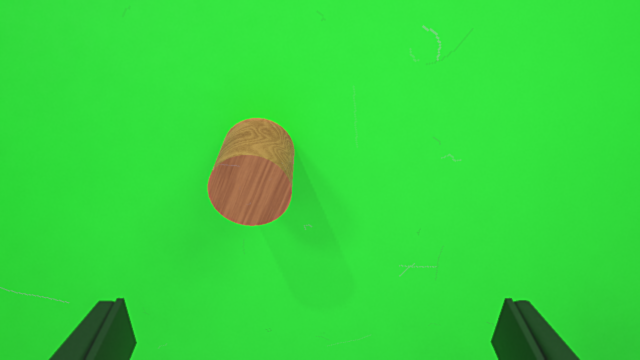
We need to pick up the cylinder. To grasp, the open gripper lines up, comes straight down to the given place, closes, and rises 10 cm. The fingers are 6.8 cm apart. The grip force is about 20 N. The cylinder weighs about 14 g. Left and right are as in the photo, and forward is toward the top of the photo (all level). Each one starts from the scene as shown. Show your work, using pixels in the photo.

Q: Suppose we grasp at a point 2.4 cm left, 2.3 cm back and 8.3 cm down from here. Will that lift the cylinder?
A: Open fingertips: (157, 188) and (338, 189)
Their height above the table: 2.7 cm
Way in: clear.
The fingers overlap it by 0.6 cm from their tips.
Width at the pads: 2.9 cm
Once gripped, the pads press on it head-on.
Weight: about 14 g
Center of mass: (254, 169), 0.2 cm horizontally from the middle of where it's gripped
The pads can hold that.
Answer: Yes.

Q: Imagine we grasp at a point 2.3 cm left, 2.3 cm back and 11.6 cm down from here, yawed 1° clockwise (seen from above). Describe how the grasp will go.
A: Open fingertips: (182, 147) and (336, 152)
Their height above the table: -0.6 cm
Way in: a finger hits the table at (340, 146).
Answer: A finger hits the table on the way in.
